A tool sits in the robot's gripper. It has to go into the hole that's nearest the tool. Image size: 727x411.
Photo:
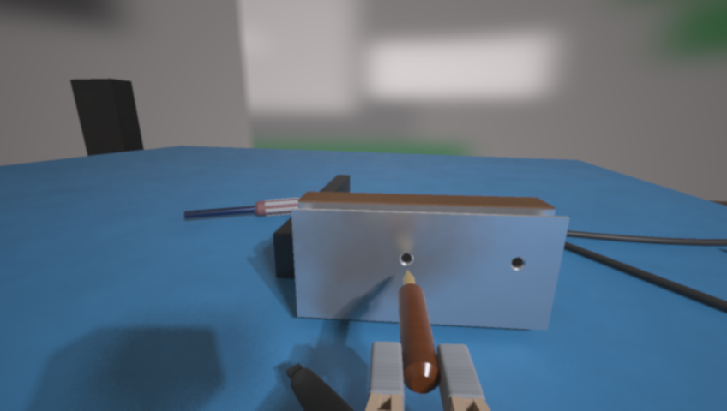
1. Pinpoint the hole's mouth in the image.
[406, 259]

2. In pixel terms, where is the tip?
[407, 271]

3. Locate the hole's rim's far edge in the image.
[407, 264]

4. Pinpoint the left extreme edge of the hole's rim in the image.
[400, 259]

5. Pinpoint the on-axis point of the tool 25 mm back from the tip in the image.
[412, 306]

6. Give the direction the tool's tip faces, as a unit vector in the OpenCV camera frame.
[0.07, -0.26, 0.96]

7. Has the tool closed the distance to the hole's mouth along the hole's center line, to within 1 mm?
No

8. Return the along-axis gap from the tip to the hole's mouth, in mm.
8.6 mm

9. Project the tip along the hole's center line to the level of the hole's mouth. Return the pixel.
[406, 261]

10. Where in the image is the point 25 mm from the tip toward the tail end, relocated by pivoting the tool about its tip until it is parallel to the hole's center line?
[412, 306]

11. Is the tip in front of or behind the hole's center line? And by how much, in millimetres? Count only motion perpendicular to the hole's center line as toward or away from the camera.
Behind, 1.3 mm

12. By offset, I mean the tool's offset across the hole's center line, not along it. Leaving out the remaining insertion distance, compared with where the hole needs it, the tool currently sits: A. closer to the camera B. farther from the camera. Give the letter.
B

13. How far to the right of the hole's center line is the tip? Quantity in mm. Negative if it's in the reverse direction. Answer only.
-0.2

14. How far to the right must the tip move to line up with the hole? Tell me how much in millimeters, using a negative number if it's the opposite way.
0.2
